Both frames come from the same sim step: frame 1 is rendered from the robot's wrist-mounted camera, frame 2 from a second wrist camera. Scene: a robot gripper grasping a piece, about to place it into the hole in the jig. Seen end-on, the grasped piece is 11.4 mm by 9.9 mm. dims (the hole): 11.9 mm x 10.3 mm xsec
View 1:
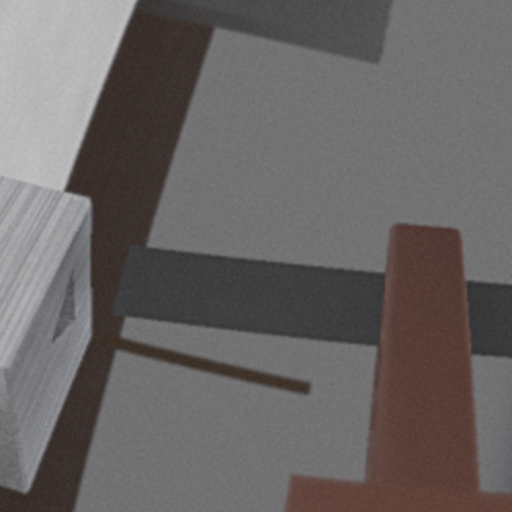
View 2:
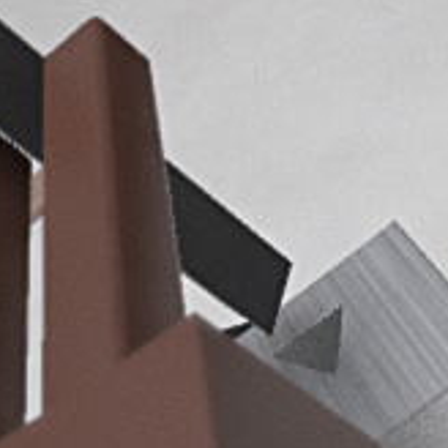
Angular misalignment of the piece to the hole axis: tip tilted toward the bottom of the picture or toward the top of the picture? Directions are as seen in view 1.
Down

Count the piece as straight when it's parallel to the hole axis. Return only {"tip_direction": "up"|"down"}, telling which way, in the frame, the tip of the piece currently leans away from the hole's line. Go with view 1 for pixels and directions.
{"tip_direction": "down"}

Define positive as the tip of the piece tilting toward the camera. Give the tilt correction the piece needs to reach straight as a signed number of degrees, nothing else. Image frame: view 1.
7

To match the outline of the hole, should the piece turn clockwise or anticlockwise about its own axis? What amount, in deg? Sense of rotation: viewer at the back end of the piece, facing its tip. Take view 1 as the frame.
Anticlockwise, 13°

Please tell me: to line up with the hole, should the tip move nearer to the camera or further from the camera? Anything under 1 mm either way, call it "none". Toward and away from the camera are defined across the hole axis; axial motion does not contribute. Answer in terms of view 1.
Nearer

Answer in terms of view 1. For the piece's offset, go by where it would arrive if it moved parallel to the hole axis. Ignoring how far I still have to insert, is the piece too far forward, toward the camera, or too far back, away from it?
It's too far back.

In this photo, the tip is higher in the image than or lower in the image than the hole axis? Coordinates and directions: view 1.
Higher
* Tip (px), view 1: [125, 289]
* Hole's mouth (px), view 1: [67, 310]
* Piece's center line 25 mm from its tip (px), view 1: [295, 310]
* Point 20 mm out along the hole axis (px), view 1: [199, 344]
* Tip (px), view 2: [264, 302]
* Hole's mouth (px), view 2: [316, 344]
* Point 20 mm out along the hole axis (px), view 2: [241, 254]
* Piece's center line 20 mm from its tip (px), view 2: [164, 224]
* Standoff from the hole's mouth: 8 mm
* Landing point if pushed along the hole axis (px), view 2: [291, 334]
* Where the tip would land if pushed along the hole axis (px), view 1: [77, 277]

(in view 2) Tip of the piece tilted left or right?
Right
